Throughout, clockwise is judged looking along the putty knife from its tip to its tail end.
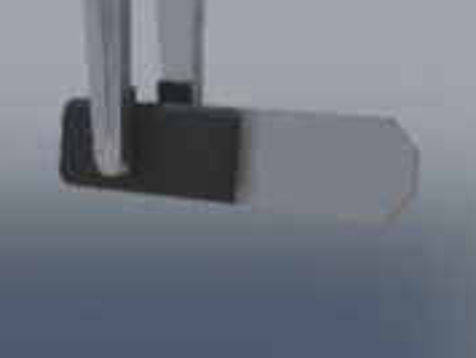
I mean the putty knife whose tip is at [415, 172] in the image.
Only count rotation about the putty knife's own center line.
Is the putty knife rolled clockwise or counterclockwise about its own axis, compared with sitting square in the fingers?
Clockwise
